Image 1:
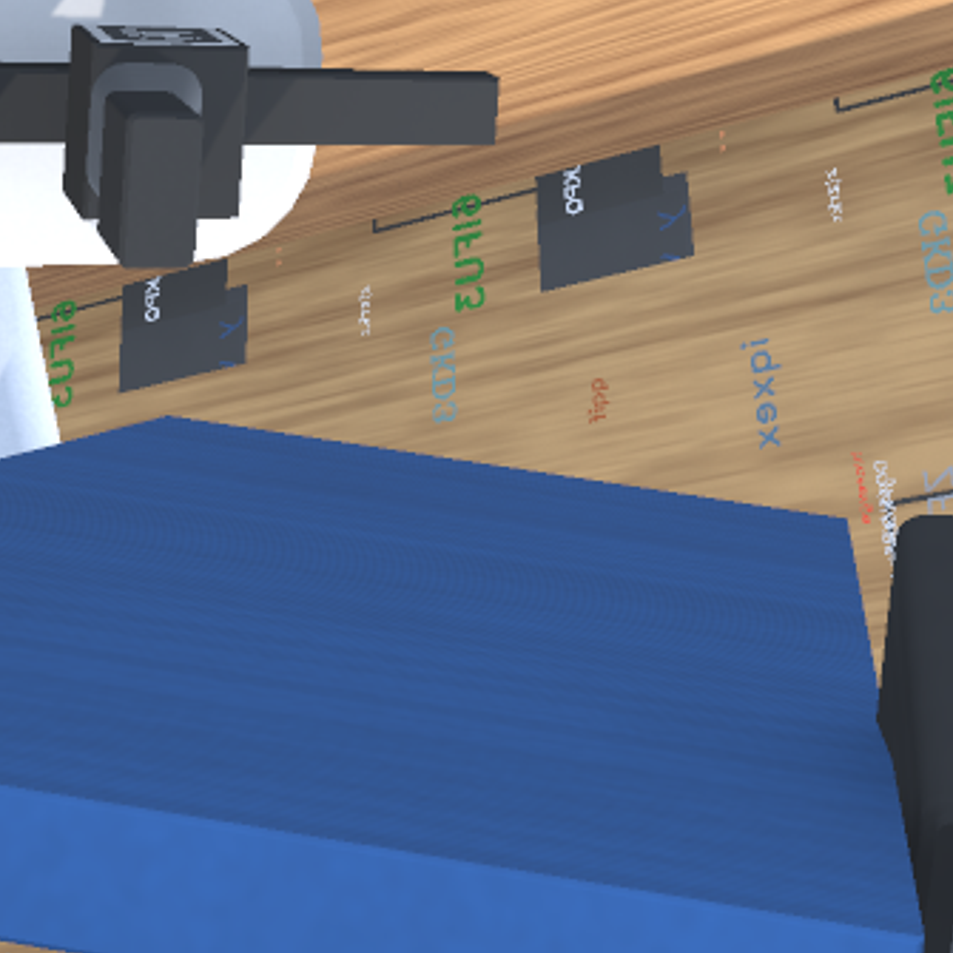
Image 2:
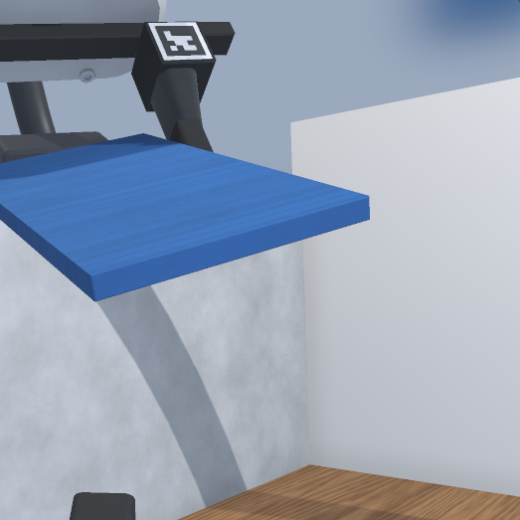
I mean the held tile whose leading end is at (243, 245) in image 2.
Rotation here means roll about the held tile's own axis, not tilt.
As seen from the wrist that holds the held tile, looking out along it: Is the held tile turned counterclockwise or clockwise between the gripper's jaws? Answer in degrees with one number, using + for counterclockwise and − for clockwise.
-7
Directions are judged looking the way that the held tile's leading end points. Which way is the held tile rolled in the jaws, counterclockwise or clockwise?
Clockwise
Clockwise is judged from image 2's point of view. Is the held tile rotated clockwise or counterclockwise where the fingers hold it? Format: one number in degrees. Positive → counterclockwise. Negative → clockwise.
7
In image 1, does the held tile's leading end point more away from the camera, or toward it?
Away
